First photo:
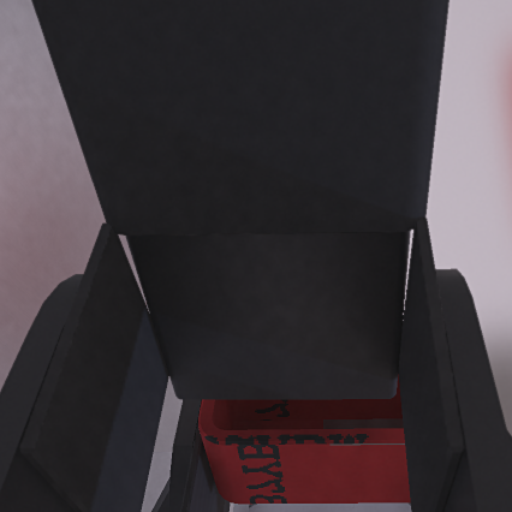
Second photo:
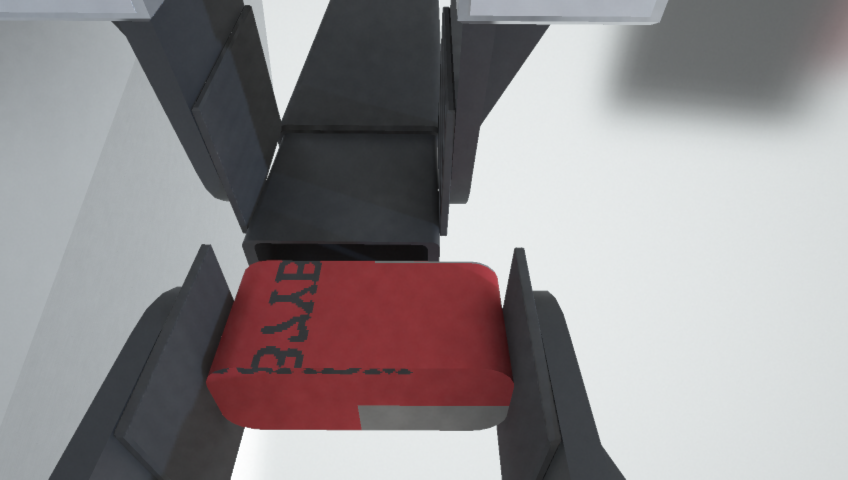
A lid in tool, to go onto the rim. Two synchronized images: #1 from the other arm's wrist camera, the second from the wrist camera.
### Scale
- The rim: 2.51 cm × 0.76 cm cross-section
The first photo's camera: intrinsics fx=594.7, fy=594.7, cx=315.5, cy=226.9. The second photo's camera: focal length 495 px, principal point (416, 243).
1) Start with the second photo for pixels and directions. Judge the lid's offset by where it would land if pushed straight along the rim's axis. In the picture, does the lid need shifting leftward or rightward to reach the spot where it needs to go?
It needs shifting leftward.

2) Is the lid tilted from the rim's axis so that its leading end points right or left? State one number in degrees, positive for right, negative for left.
-0.6

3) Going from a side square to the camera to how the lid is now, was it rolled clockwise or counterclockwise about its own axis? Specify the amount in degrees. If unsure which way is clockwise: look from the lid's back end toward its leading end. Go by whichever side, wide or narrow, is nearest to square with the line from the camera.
6.8° counterclockwise

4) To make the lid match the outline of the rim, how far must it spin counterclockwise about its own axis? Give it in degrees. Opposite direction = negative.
+0.1
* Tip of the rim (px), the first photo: (286, 371)
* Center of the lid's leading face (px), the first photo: (323, 395)
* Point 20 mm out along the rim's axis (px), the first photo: (296, 460)
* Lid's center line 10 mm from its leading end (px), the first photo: (326, 440)
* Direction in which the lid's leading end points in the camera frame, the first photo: [-0.05, -0.78, -0.63]
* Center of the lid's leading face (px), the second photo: (372, 295)
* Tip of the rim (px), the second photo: (343, 262)
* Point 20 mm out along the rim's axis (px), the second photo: (318, 405)
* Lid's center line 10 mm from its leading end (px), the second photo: (365, 365)
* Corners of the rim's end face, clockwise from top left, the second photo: (239, 240), (440, 242), (438, 282), (253, 280)
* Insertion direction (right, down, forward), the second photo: [0.02, -0.70, 0.71]
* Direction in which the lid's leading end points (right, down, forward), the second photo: [0.00, -0.69, 0.72]
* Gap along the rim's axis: 5.2 mm
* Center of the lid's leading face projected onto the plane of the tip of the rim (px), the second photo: (375, 263)
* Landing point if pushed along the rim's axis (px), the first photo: (322, 369)
